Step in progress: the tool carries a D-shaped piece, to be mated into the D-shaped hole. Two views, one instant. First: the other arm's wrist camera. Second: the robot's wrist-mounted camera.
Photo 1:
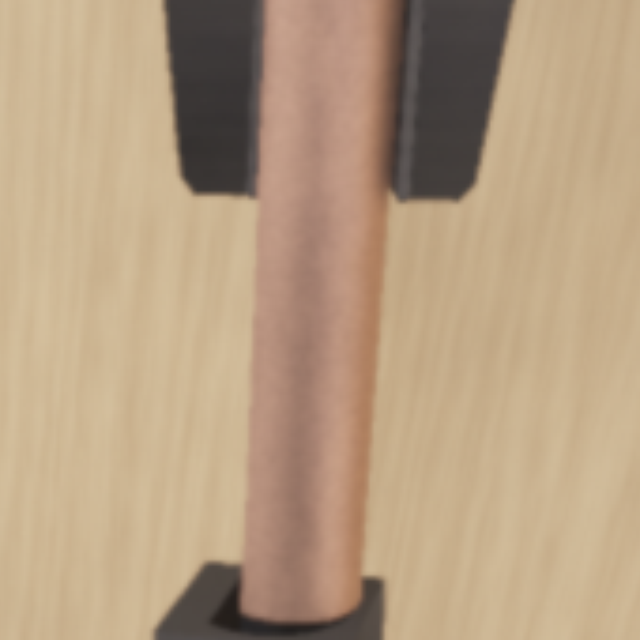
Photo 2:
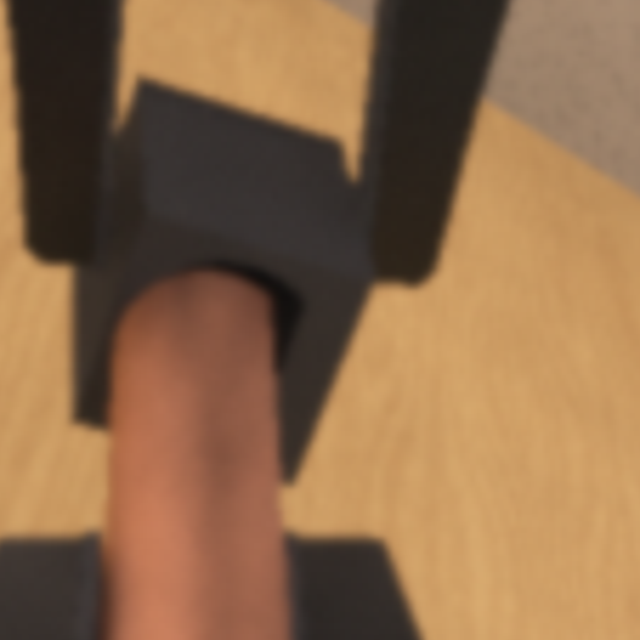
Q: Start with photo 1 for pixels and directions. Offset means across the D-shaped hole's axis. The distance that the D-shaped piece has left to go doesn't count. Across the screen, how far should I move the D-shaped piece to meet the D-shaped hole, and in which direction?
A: 1.6 mm to the left

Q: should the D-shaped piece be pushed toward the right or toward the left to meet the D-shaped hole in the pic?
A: toward the left

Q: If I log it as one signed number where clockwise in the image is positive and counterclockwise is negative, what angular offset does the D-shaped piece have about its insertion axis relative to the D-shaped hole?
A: -6.5°

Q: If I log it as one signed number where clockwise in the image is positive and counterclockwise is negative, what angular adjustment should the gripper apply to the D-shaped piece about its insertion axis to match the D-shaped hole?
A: 6.5°

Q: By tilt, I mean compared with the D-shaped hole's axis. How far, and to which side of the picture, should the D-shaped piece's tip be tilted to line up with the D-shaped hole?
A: 2.2° to the right

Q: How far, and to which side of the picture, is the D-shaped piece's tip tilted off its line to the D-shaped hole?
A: 2.2° to the left
